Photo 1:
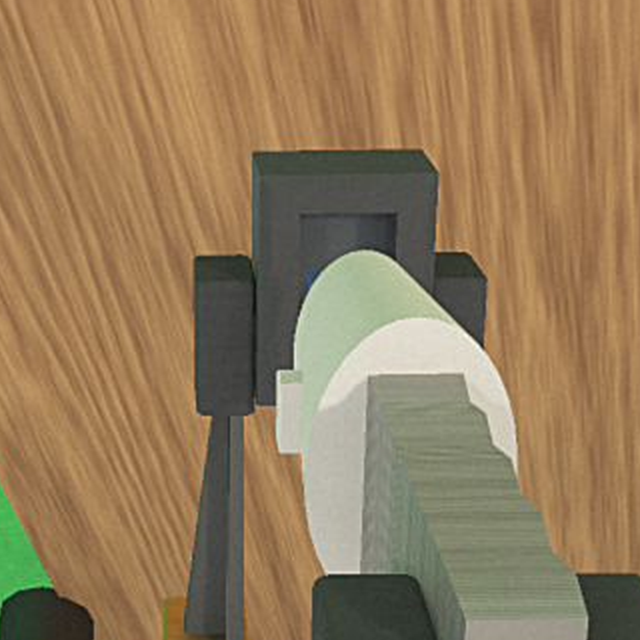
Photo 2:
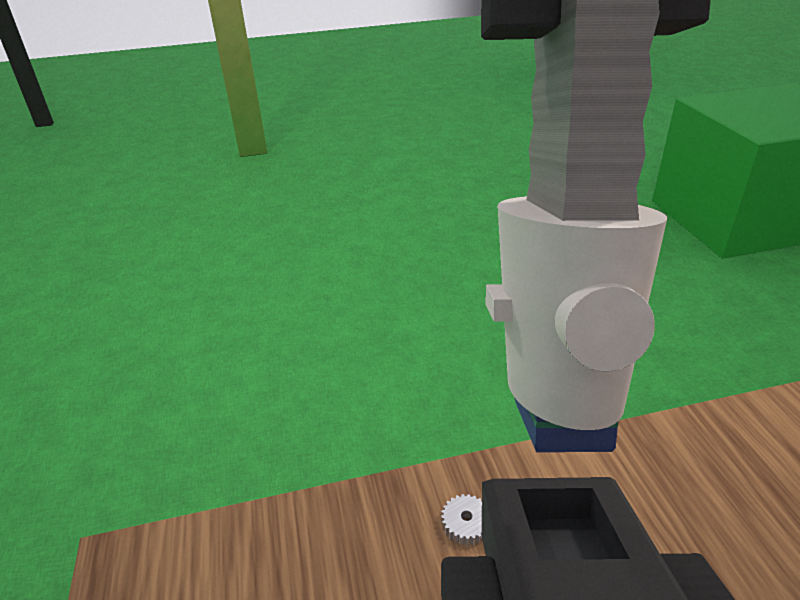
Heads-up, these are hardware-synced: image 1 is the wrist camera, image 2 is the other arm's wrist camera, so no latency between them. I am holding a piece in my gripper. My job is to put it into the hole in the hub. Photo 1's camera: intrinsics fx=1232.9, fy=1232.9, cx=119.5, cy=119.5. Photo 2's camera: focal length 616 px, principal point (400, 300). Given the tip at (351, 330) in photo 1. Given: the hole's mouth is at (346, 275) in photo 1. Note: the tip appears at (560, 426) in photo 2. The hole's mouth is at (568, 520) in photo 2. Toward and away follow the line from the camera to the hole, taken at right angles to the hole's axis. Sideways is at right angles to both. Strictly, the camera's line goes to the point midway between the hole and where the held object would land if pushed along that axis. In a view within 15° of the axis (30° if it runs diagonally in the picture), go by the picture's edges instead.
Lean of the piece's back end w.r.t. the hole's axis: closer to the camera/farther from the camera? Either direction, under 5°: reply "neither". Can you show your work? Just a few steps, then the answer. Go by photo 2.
If it were straight, the piece would be seen about 63° from end-on
It's seen about 64° from end-on
Its back end leans 64 - 63 = 1° farther from the camera, so its tip points closer to the camera
Final answer: neither

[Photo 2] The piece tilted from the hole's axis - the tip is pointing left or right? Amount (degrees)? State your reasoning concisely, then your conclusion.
Tip at (560, 426)
50 mm back along its center line: (578, 162)
If it were straight, that would be at (574, 162)
The difference has a component of 3.7 px right
At about 6.03 px/mm, that's 3.7 / 6.03 = 0.6 mm
Its back end leans asin(0.6 / 50) = 1° that way, so its tip points left
Final answer: left, 1°

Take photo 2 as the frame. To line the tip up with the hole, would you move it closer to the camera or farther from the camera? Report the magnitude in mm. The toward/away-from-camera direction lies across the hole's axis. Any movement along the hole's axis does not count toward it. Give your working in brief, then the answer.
Photo 2: tip at (560, 426), hole at (568, 520)
Photo 1: tip at (351, 330), hole at (346, 275)
Let g be the gap along the axis, d the offset away from photo 2's camera, and s the offset to the right in photo 2
s ≈ -2.6 mm
In photo 2 it looks 17.1 mm out along the axis: 0.83 g + 0.56 d + 0.01 s = 17.1
In photo 1 it looks 8.1 mm out along the axis: 0.42 g - 0.72 d + 0.55 s = 8.1
Solving: g = 21.2 mm, d = -0.9 mm
Final answer: farther, 0.9 mm
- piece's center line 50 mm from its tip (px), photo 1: (425, 514)
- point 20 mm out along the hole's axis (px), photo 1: (367, 326)
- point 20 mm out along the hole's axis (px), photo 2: (574, 431)
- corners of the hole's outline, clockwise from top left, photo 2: (517, 488), (592, 487), (630, 558), (539, 560)
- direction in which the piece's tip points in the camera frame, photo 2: [0.01, 0.96, 0.27]
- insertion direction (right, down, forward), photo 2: [0.02, 0.96, 0.27]
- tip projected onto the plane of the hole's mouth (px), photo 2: (555, 521)
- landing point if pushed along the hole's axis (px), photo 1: (331, 276)
